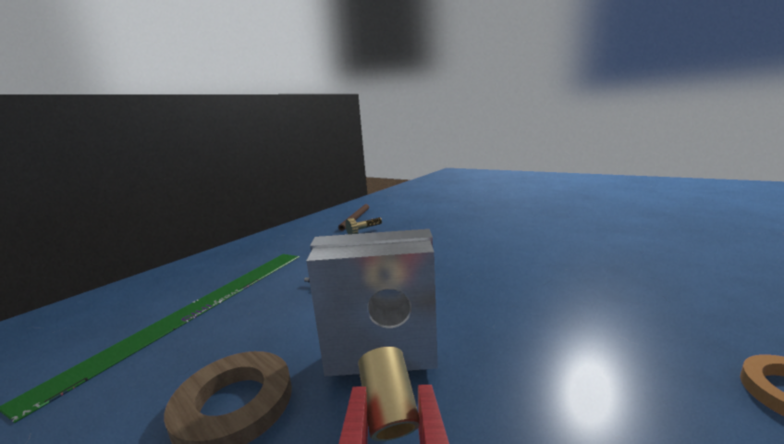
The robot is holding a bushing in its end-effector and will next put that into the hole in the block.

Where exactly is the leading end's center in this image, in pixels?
(380, 358)
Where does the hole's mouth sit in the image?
(389, 308)
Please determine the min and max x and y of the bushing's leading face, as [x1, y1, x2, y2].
[358, 346, 402, 369]
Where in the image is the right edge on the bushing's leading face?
(402, 354)
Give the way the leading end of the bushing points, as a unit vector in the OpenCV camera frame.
[-0.22, -0.66, 0.72]
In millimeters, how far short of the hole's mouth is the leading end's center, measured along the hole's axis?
32.0 mm
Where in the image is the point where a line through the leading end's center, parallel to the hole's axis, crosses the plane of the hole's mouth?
(381, 308)
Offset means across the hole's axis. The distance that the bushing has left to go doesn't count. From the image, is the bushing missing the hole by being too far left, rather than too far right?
Yes
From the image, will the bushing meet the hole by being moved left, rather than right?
No
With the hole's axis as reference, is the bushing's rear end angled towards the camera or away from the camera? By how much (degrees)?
Away, 25°
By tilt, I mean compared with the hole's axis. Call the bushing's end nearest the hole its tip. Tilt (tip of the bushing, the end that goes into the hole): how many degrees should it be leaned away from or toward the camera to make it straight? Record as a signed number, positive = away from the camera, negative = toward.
25°
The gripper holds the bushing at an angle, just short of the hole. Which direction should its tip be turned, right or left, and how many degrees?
Right, 12 degrees
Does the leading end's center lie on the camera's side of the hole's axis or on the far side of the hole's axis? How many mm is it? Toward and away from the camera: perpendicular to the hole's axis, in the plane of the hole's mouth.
Camera's side, 0.2 mm
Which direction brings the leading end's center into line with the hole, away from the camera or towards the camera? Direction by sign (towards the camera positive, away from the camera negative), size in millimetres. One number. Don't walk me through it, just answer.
-0.2
